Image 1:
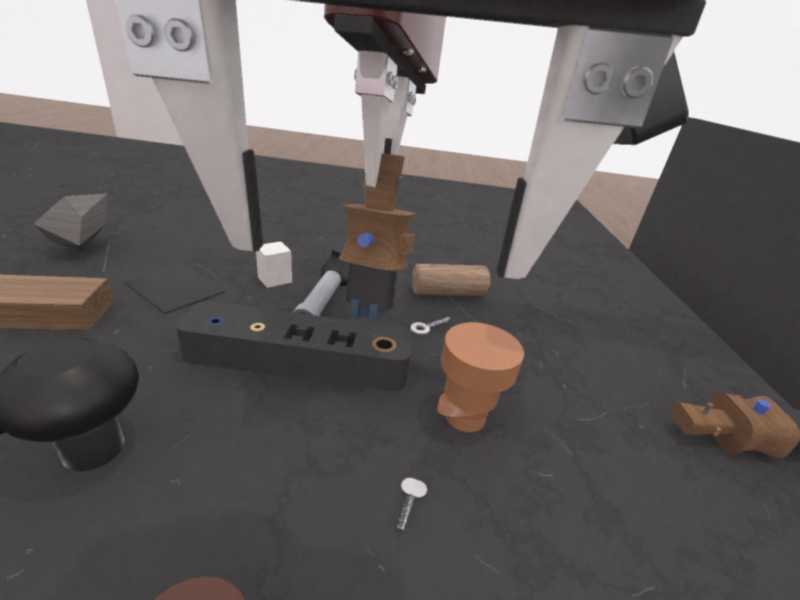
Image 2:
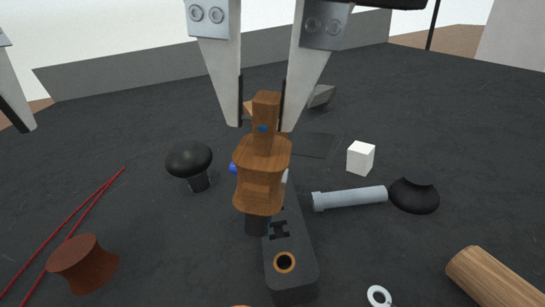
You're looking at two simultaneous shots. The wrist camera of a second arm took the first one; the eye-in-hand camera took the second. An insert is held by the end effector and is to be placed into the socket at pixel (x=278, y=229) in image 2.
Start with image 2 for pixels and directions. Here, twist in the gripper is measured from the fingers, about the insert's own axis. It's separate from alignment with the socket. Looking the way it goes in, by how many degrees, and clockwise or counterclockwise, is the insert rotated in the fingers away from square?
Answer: It's rotated 5° clockwise away from square.
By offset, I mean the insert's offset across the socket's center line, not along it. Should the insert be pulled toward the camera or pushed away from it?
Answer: pushed
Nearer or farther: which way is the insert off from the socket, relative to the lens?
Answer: Nearer
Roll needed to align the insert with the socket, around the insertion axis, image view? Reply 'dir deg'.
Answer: ccw 16
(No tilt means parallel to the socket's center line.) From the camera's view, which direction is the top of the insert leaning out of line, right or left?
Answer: Right
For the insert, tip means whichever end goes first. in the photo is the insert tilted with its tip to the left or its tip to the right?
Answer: left
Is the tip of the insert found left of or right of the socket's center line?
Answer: Left
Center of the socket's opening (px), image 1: (342,338)
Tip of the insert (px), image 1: (368,316)
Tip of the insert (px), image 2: (257,227)
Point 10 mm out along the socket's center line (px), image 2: (276,222)
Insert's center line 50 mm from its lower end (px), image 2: (261,173)
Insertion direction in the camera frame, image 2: [0.14, 0.82, 0.55]
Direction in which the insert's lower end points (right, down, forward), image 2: [-0.09, 0.84, 0.53]
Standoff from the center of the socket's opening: 30.3 mm
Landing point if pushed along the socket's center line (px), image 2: (264,251)
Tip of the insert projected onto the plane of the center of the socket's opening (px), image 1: (364,354)
